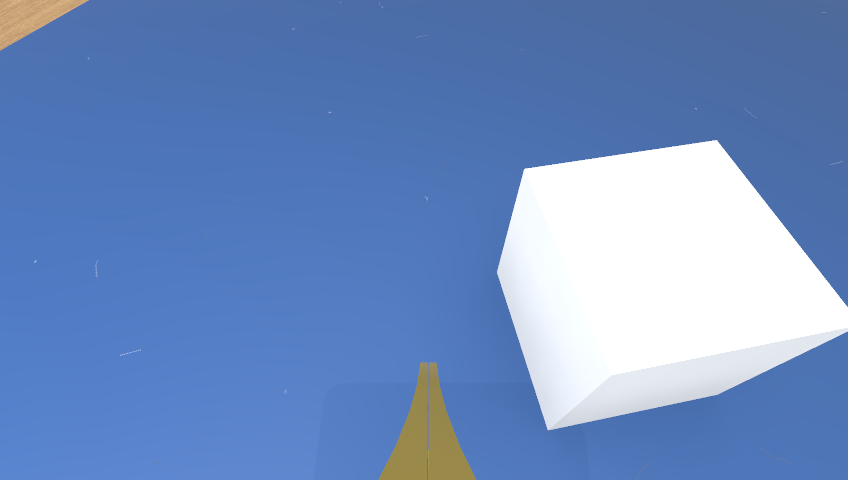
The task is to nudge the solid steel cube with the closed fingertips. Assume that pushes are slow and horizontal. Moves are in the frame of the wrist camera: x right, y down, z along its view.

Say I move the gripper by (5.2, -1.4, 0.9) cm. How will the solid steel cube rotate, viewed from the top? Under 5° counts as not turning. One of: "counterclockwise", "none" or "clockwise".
none

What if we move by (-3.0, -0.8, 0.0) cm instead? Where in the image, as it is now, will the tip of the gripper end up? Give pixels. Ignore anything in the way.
(330, 346)
